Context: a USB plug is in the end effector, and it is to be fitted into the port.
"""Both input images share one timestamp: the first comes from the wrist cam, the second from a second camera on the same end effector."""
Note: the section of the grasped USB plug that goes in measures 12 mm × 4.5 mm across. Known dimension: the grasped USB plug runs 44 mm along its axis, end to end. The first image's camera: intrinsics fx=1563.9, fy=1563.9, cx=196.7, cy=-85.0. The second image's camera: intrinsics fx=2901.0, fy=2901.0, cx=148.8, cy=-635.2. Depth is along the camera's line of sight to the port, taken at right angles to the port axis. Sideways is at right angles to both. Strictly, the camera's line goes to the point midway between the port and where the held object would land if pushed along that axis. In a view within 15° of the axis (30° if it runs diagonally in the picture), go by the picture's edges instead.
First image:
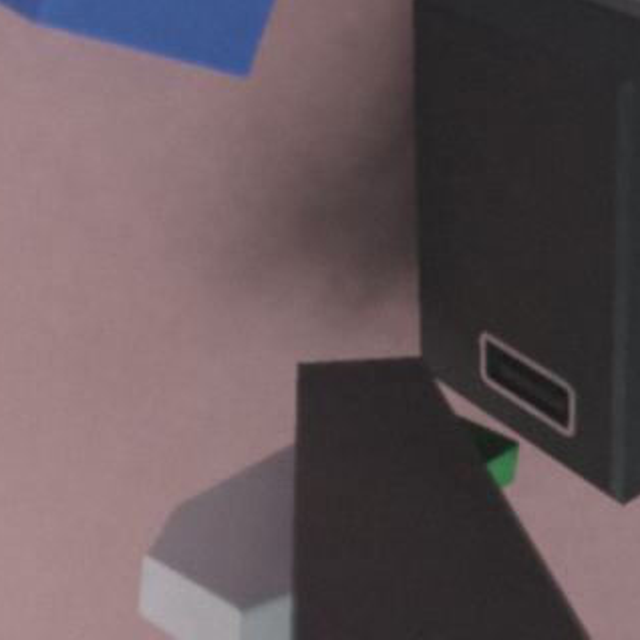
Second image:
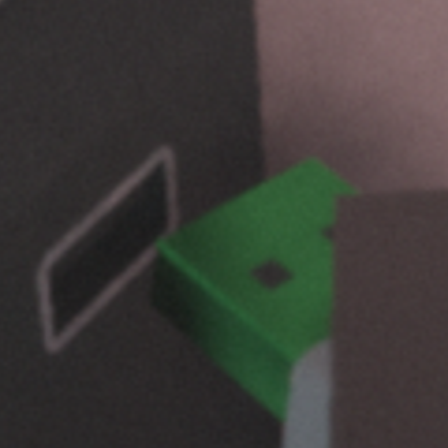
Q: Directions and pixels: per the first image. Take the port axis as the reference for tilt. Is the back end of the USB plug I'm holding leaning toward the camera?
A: Yes.
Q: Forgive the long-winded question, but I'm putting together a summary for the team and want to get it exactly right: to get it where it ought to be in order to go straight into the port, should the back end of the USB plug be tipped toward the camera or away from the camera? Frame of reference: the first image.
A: Away
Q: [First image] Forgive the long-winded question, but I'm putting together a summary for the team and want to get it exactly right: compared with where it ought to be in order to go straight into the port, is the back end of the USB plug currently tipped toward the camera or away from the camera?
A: Toward
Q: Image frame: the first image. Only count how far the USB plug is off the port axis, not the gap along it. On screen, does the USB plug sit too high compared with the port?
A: No
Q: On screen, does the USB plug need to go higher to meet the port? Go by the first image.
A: Yes
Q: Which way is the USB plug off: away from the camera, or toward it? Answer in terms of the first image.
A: away
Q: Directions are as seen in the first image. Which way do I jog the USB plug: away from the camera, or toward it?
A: toward
